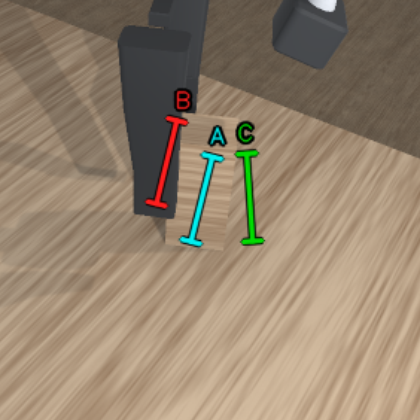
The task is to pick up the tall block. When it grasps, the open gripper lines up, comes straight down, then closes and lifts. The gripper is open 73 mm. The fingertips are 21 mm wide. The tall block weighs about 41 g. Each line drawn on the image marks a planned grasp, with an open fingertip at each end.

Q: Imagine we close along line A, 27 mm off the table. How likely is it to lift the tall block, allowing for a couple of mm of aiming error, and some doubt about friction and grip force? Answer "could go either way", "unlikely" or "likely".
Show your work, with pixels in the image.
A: Open fingertips: (191, 241) and (212, 156)
Way in: clear.
The fingers overlap it by 49 mm from their tips.
Width at the pads: 27 mm
Once gripped, the pads press on it head-on.
Weight: about 41 g
Center of mass: (200, 183), 2 mm horizontally from the middle of where it's gripped
The pads can hold that.
Answer: likely
